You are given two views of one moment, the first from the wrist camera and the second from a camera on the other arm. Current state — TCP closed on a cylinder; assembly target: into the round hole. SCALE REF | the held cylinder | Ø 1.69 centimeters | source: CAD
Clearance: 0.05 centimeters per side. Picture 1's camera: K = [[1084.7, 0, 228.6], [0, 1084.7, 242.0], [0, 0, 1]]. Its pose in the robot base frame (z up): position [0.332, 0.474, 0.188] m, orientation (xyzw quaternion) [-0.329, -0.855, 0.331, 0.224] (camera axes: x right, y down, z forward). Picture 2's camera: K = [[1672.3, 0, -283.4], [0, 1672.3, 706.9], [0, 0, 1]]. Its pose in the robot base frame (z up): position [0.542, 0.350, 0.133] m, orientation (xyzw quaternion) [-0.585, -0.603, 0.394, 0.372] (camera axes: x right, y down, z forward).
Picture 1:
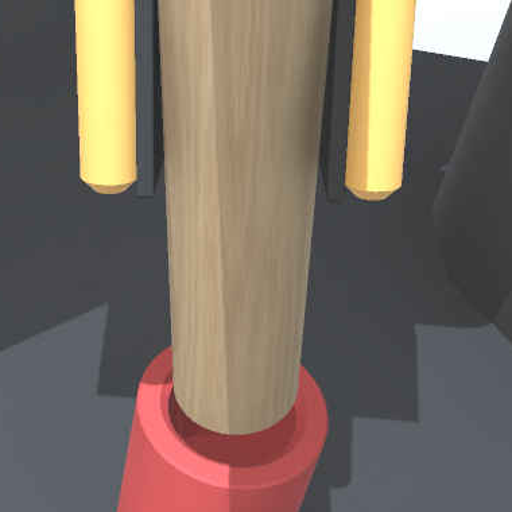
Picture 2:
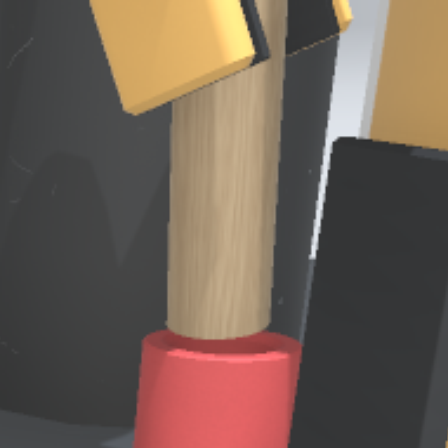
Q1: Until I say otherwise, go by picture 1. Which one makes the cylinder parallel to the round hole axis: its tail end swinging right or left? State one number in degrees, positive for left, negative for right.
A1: -8

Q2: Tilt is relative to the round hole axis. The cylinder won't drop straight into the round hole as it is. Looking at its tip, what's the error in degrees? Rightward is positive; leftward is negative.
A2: +8°

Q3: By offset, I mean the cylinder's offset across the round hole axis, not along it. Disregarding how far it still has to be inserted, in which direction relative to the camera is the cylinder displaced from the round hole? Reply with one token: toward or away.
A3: away

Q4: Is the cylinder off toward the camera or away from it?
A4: away

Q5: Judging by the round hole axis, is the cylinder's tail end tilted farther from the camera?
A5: no

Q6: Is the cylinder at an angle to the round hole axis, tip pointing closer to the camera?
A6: no
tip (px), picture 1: (235, 383)
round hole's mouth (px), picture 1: (234, 404)
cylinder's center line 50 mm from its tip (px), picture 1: (243, 83)
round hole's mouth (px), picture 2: (222, 341)
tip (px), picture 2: (217, 322)
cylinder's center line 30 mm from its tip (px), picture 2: (224, 142)
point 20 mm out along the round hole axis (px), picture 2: (236, 221)
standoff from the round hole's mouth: 3.2 mm
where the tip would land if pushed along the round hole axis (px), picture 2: (215, 341)
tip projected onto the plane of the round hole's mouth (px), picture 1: (231, 397)

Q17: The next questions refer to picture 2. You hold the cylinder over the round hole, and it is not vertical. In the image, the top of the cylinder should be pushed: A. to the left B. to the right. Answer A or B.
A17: B

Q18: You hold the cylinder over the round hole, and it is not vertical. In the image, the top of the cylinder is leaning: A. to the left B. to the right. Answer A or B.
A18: A
